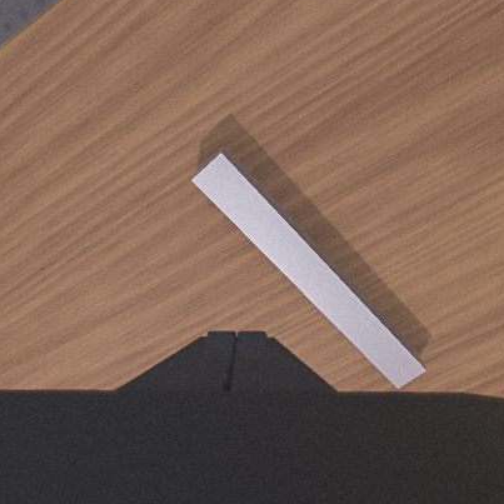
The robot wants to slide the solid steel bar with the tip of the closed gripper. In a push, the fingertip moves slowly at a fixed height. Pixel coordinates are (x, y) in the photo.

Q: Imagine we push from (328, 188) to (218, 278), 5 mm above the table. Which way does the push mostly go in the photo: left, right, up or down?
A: left

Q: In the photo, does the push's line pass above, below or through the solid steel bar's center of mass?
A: Above it

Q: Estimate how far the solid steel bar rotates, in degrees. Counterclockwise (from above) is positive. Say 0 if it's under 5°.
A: 38
